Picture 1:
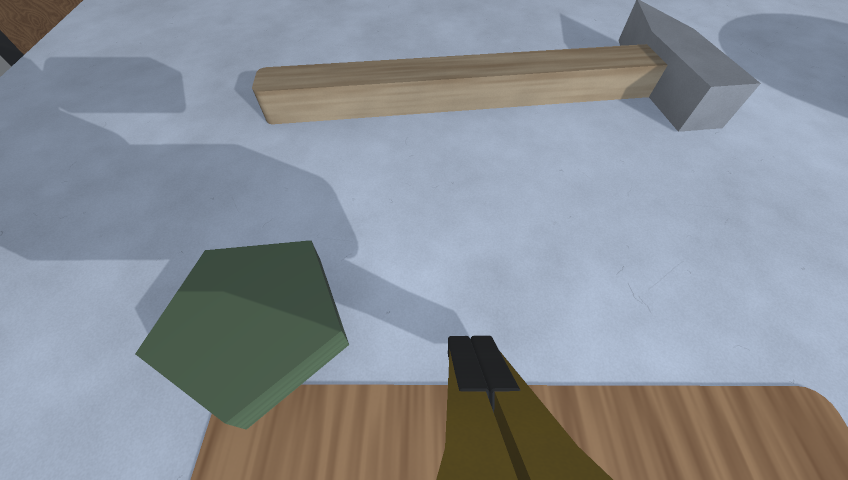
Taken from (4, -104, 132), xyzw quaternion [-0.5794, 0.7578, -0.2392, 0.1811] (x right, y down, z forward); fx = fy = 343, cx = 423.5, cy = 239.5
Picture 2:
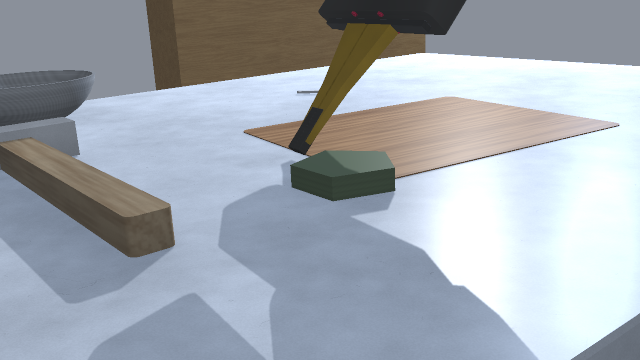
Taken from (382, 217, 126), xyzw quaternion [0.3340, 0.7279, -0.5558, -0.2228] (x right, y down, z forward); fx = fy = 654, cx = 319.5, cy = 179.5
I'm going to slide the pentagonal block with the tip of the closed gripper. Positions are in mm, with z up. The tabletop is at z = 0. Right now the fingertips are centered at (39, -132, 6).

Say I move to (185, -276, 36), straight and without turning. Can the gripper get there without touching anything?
Yes

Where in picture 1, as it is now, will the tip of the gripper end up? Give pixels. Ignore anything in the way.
(621, 31)

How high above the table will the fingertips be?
36 mm
